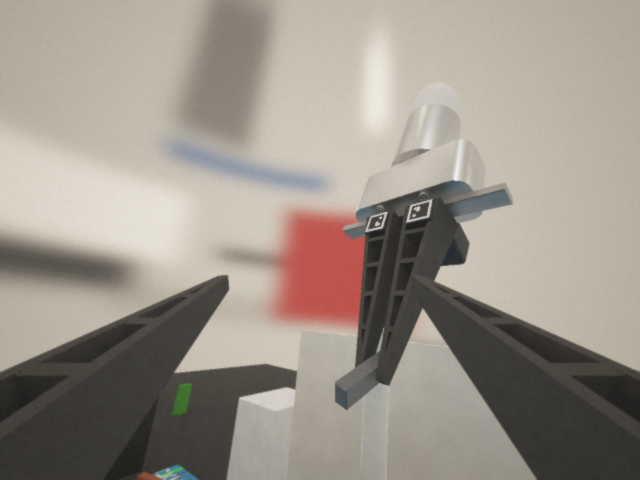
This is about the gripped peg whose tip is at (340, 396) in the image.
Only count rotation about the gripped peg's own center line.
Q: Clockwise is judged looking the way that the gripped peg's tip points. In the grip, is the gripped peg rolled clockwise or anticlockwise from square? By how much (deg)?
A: Anticlockwise, 16 degrees
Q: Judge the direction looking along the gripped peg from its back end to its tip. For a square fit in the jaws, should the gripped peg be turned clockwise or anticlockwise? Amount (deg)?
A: Clockwise, 16 degrees
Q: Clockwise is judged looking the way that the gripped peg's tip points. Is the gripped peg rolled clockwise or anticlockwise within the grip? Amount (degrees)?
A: Anticlockwise, 16 degrees
